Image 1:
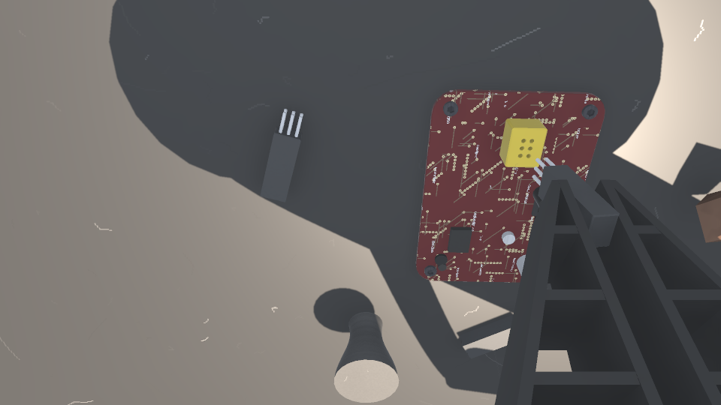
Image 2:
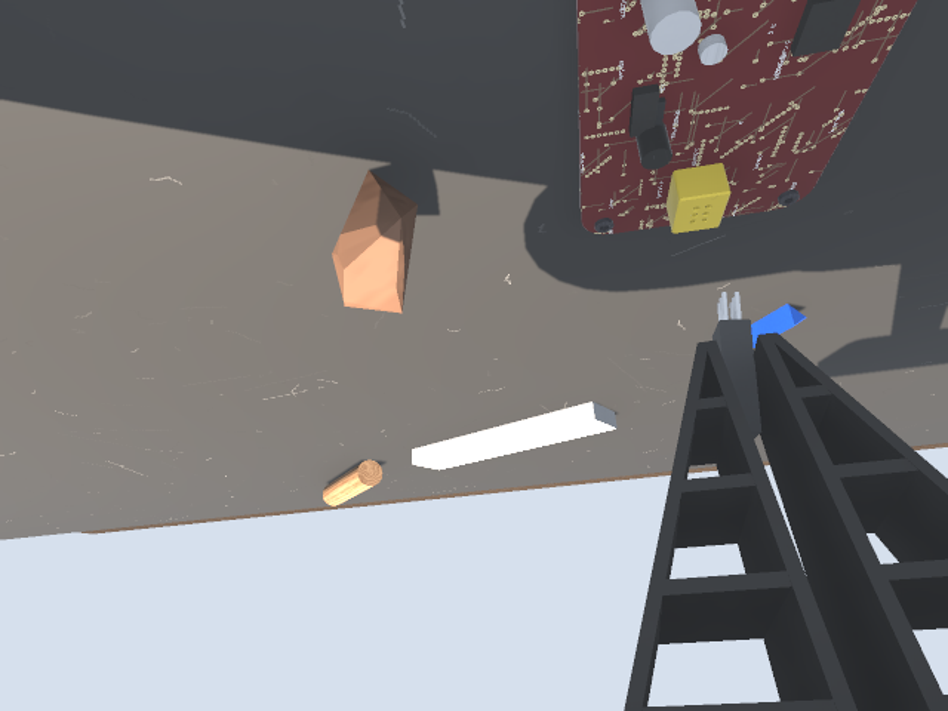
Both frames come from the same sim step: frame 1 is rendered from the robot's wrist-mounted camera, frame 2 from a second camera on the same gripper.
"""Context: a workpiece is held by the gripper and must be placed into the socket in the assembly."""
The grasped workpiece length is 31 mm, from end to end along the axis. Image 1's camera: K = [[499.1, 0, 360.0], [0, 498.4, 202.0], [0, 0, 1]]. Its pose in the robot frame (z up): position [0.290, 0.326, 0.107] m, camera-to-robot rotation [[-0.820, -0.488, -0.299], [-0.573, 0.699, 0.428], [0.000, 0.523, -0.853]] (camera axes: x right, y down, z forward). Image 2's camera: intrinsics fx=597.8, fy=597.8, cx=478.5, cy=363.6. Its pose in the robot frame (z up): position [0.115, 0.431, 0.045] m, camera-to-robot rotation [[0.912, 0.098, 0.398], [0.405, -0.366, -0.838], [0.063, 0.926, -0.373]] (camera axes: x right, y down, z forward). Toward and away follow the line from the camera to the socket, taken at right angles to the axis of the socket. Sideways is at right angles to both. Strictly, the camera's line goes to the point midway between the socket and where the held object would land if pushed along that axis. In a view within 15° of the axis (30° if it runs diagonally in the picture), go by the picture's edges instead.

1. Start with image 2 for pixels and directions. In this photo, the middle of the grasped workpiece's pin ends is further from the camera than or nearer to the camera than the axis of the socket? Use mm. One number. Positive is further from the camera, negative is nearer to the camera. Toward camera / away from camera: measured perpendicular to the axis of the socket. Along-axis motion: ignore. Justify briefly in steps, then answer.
Image 2: tip at (727, 298), socket at (700, 214)
Image 1: tip at (540, 167), socket at (526, 148)
Let g be the gap along the axis, d the offset away from image 2's camera, and s the offset to the right in image 2
s ≈ 1.4 mm
In image 2 it looks 18.9 mm out along the axis: 0.85 g + 0.53 d = 18.9
In image 1 it looks 6.4 mm out along the axis: 0.51 g - 0.79 d - 0.32 s = 6.4
Solving: g = 19.7 mm, d = 4.1 mm
Answer: 4.1
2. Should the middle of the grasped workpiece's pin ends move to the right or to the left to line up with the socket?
Left
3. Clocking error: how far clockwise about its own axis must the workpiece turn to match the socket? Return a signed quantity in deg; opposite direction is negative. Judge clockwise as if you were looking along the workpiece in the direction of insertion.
1
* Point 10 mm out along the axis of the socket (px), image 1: (535, 163)
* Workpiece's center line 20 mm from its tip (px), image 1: (577, 206)
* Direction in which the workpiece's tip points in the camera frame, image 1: [-0.13, -0.51, 0.85]
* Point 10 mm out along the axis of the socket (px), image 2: (709, 252)
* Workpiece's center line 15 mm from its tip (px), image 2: (733, 363)
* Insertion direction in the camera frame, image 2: [-0.06, -0.93, 0.37]
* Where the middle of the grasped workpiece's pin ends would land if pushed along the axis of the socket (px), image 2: (709, 222)
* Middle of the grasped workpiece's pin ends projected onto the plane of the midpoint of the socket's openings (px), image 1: (520, 137)
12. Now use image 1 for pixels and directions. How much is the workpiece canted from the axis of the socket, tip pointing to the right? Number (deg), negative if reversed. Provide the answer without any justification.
-6
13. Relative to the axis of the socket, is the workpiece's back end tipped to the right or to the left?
Right
